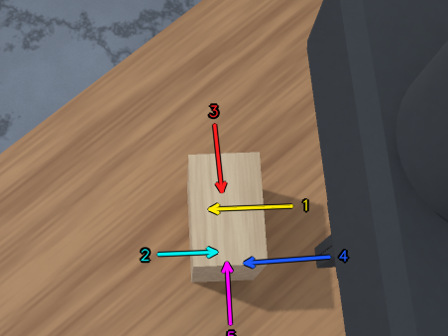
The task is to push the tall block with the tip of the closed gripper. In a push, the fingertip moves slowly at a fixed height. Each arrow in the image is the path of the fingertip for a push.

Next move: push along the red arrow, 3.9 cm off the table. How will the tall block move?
It slides along with almost no turn.
